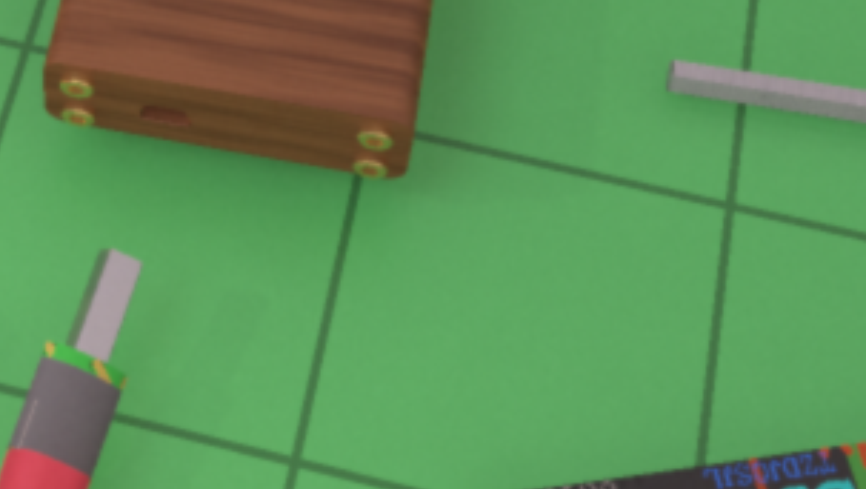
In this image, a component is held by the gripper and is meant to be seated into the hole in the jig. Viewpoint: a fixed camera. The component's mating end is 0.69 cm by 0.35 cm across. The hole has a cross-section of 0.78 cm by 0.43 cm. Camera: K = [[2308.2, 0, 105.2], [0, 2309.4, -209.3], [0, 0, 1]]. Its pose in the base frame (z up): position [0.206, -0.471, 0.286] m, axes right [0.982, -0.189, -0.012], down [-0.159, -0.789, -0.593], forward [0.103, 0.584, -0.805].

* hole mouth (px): (164, 115)
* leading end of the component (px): (123, 257)
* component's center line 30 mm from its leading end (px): (52, 456)
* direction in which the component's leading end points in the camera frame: [0.34, -0.83, 0.45]
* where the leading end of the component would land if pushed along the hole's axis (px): (154, 113)
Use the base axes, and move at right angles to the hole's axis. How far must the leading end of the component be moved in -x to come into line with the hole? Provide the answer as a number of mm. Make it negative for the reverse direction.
-1.4
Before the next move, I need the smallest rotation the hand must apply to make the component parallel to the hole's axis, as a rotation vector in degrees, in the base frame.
[-7, 3, 8]
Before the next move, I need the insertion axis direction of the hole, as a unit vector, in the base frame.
[0.38, 0.92, 0.00]
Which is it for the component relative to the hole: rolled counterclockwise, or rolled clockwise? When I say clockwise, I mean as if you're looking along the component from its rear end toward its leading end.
clockwise
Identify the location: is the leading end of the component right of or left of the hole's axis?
left
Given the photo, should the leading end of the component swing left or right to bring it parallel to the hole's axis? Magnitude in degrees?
left, 7°
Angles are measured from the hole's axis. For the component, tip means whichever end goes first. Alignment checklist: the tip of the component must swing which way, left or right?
left
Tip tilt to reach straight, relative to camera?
8° away from the camera.
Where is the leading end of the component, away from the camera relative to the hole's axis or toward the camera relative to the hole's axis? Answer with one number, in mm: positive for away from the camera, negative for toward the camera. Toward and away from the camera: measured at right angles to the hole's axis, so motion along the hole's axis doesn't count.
0.2
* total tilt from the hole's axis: 11°
